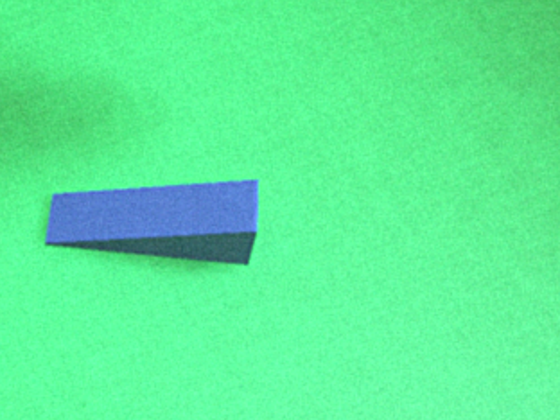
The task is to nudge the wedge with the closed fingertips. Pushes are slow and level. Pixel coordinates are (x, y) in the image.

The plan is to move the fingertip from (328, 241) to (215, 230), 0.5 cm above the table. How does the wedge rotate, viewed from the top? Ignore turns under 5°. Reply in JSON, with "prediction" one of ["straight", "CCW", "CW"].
{"prediction": "straight"}
